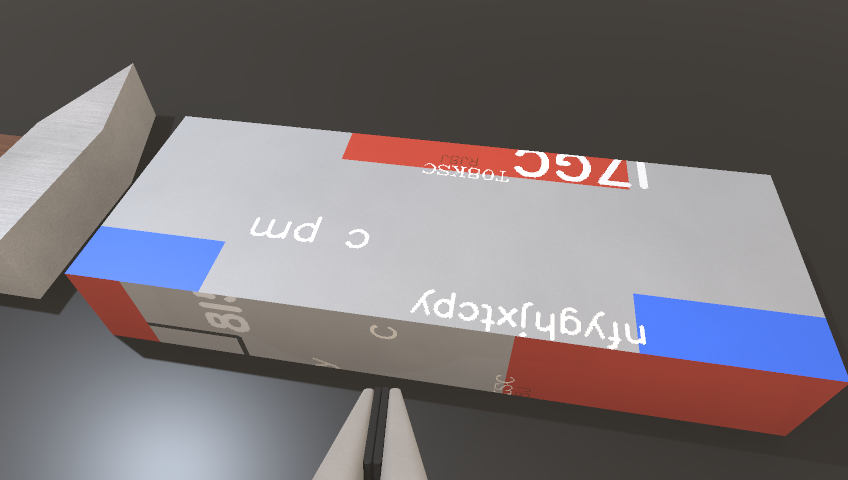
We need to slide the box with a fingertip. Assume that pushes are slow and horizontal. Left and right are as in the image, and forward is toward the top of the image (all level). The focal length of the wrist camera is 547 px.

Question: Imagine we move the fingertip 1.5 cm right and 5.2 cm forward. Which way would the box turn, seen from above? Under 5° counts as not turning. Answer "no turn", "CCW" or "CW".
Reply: no turn
